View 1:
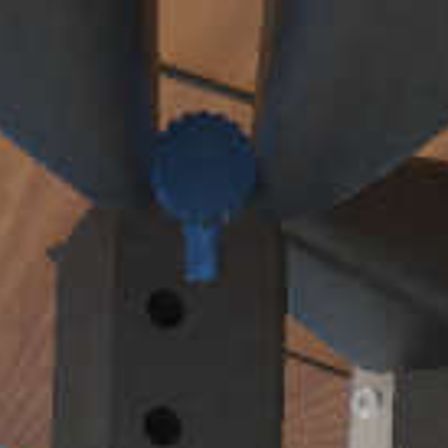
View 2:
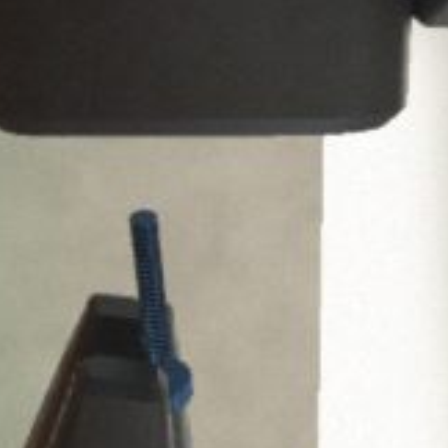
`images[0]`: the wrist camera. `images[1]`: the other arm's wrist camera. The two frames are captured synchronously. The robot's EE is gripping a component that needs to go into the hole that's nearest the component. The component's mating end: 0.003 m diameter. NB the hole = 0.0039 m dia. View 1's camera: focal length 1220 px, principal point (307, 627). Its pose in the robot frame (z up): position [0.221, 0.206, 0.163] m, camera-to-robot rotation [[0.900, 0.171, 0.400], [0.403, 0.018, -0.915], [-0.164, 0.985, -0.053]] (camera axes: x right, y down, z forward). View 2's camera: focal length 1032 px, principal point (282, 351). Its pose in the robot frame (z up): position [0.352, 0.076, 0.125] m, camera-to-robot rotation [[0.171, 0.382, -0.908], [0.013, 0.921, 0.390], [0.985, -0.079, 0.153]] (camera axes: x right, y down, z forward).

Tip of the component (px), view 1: (201, 266)
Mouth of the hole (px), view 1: (166, 308)
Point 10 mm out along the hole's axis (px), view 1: (200, 282)
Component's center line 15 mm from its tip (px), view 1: (203, 209)
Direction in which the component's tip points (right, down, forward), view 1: [-0.10, -0.01, 1.00]
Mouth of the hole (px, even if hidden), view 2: (151, 113)
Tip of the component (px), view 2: (143, 216)
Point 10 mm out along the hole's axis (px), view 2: (156, 214)
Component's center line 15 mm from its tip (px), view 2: (155, 331)
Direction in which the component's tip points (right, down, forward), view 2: [0.00, -0.75, -0.66]
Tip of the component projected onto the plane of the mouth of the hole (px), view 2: (137, 113)
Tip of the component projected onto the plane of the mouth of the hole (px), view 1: (166, 294)
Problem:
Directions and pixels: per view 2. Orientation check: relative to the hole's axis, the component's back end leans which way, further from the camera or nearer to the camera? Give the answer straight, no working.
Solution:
Further
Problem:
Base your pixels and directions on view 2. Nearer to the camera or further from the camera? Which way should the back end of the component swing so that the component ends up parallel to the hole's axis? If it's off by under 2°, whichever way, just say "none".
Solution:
Nearer
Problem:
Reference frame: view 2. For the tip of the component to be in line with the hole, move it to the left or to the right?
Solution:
Right
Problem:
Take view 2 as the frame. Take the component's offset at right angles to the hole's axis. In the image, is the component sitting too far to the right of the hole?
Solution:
No
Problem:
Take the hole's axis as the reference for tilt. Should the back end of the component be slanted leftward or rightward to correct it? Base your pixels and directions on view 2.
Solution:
It should be slanted leftward.
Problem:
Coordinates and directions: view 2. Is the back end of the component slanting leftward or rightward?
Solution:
It slants rightward.
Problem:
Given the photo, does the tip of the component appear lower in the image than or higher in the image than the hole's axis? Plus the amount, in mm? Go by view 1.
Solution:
1 mm higher
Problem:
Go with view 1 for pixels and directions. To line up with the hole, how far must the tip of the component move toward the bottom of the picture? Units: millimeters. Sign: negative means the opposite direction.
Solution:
1
